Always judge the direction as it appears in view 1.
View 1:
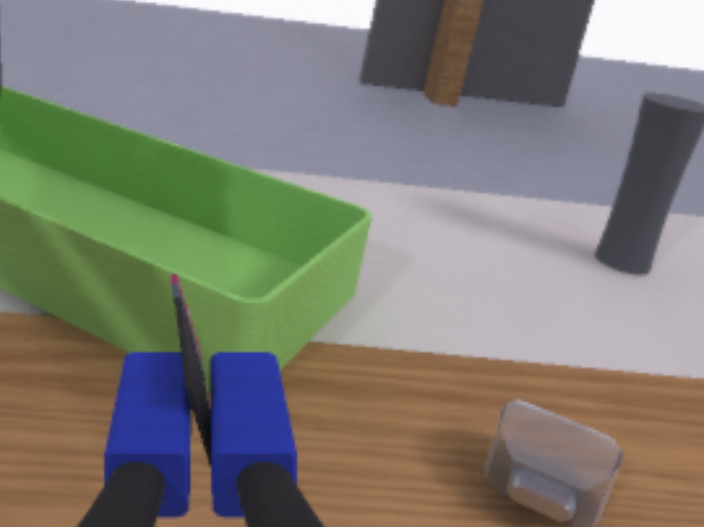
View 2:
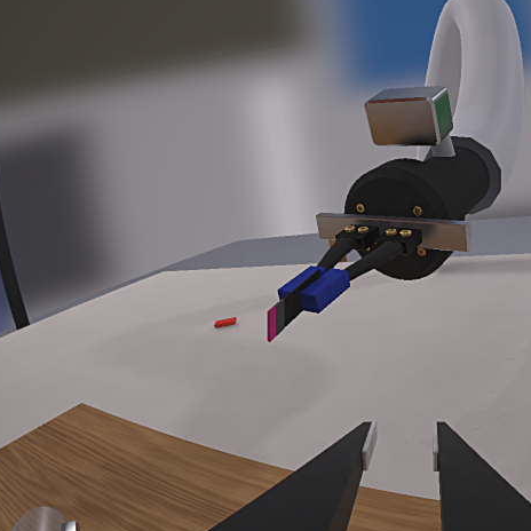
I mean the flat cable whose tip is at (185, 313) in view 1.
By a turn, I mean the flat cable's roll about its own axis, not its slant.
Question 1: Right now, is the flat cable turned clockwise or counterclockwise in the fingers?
Counterclockwise
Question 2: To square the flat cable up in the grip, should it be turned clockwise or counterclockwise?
Clockwise
